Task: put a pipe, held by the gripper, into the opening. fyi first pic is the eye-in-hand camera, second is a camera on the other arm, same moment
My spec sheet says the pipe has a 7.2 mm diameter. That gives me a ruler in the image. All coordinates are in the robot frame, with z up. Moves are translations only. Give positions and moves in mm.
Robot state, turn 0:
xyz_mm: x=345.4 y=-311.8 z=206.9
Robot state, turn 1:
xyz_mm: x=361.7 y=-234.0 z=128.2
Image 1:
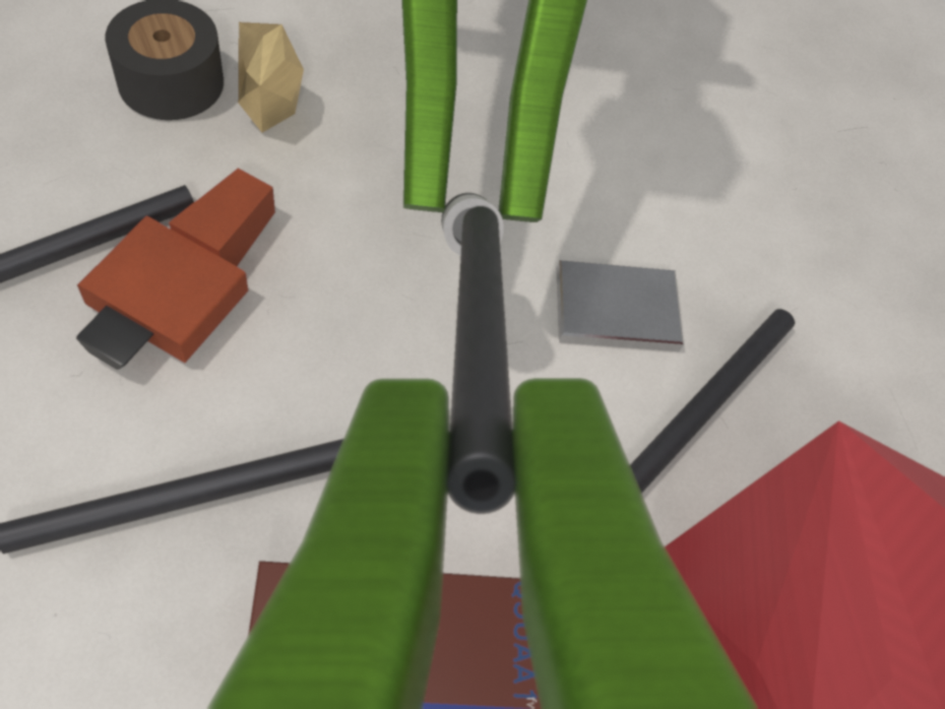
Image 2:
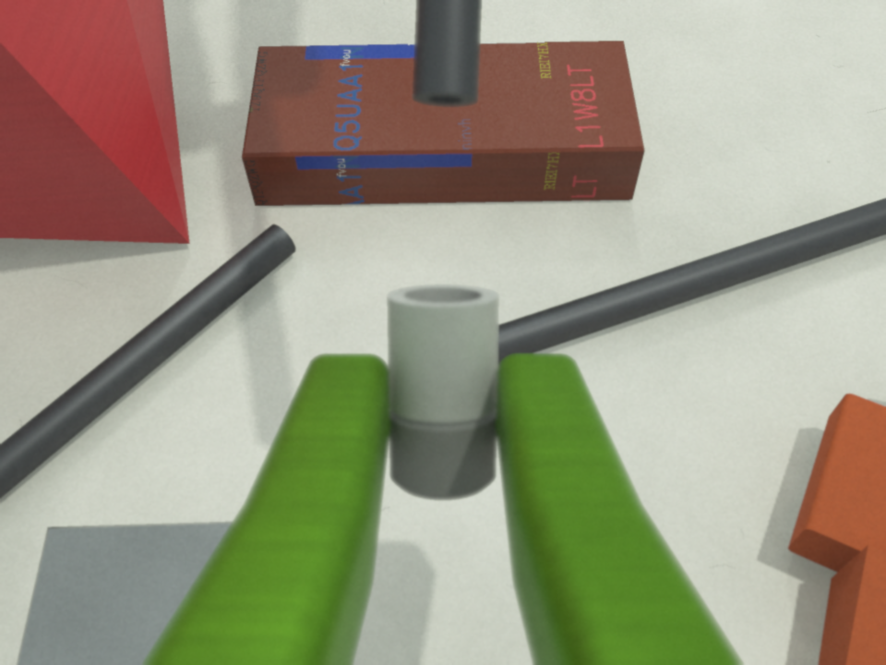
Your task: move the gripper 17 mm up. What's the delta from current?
x=0.0 y=0.0 z=17.0
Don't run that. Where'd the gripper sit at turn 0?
x=345.4 y=-311.8 z=206.9
